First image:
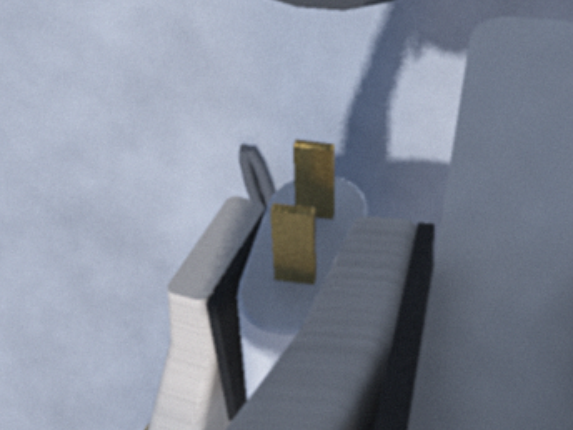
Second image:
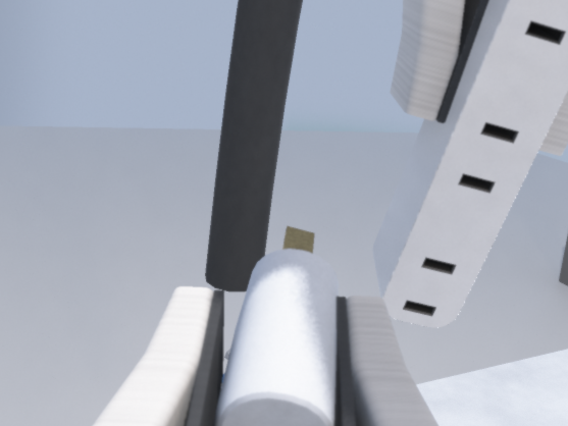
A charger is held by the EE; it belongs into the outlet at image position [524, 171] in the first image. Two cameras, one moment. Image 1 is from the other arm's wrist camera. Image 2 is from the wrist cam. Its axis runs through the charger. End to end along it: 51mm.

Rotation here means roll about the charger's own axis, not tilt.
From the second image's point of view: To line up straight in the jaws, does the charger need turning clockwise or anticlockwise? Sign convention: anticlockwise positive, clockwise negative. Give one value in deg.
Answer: 11.6
